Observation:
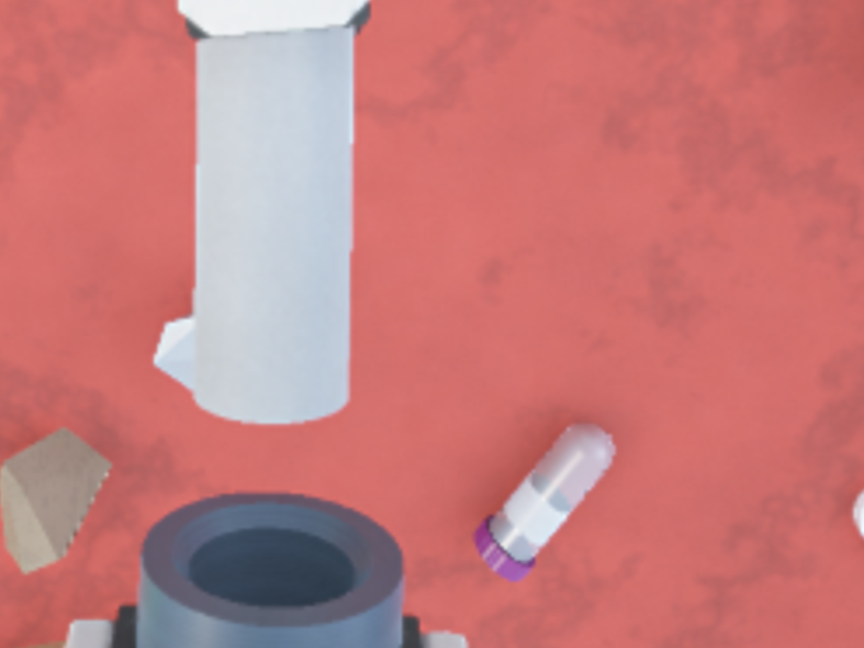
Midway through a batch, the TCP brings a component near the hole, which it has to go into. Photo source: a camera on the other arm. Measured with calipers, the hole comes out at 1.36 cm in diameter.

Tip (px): (270, 393)
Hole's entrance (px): (272, 549)
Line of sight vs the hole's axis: 63 degrees
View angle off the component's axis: 70 degrees

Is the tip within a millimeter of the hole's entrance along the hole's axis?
No
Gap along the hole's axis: 11 mm
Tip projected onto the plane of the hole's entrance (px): (265, 520)
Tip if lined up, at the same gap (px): (278, 414)

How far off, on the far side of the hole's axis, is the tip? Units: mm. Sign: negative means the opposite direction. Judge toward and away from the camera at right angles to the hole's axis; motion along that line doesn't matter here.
5

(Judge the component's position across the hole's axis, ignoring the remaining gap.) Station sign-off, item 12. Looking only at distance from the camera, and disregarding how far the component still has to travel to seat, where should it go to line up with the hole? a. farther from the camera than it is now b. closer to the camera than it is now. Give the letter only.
b

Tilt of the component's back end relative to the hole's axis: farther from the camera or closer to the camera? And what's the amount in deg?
1 degree closer
